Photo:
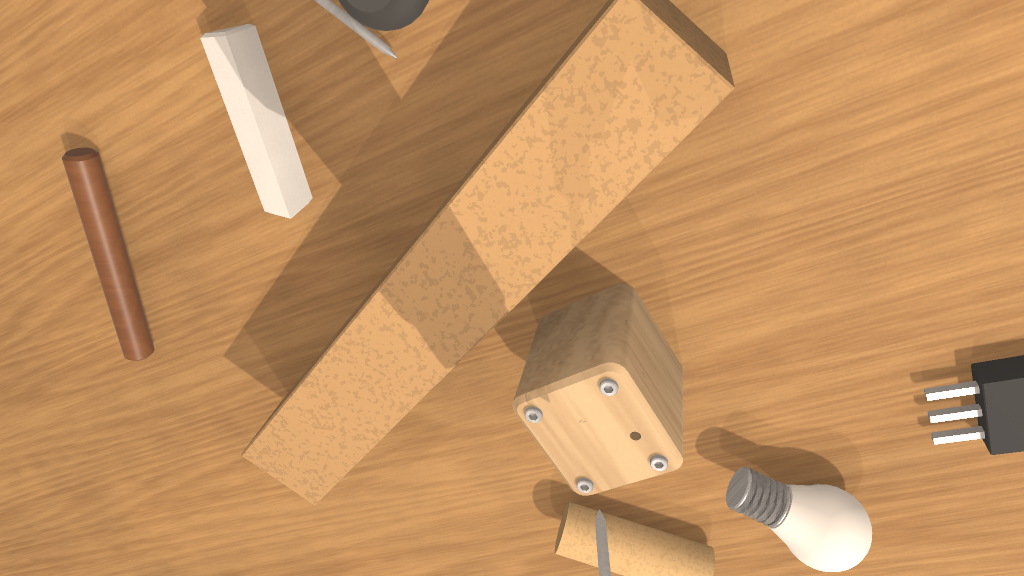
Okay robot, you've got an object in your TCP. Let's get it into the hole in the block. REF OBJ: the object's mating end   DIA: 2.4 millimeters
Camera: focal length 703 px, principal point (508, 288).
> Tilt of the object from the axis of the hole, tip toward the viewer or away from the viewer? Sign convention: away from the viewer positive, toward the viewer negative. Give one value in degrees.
10
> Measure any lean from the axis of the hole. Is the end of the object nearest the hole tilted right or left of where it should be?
left
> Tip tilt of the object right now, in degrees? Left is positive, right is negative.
+8°
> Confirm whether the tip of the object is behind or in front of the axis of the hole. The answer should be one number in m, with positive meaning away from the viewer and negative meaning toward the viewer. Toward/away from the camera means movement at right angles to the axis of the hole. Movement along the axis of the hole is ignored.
0.003
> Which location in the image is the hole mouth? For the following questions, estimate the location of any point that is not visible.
(635, 436)
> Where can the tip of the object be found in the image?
(599, 510)
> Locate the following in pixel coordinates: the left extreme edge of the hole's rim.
(629, 435)
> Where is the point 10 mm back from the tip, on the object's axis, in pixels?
(601, 540)
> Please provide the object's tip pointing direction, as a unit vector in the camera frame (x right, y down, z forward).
[0.06, -0.36, 0.93]
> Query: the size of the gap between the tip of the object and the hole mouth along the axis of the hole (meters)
0.023
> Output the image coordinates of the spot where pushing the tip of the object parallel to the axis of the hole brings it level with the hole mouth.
(608, 440)
